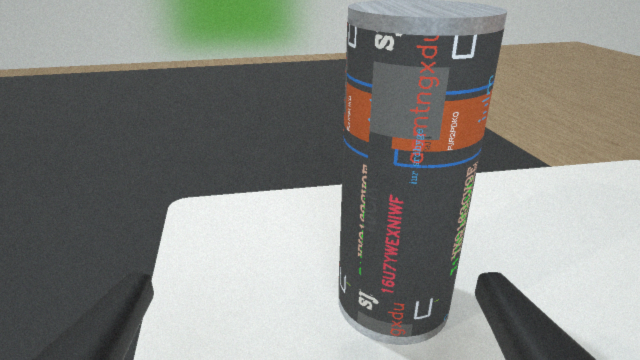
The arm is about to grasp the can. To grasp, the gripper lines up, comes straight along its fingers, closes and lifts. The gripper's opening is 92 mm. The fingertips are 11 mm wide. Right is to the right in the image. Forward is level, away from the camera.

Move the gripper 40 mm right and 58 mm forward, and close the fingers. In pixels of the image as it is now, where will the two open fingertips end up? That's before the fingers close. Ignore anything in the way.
(301, 188) and (529, 188)

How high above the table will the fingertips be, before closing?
67 mm

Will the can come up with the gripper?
Yes.

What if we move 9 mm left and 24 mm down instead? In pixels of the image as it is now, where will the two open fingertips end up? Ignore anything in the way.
(137, 345) and (434, 344)

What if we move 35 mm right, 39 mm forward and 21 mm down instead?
(287, 258) and (525, 258)

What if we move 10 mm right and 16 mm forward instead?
(202, 250) and (492, 250)

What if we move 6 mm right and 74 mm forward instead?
(223, 168) and (434, 168)

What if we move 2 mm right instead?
(157, 284) and (481, 284)

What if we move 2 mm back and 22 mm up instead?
(135, 224) and (493, 224)
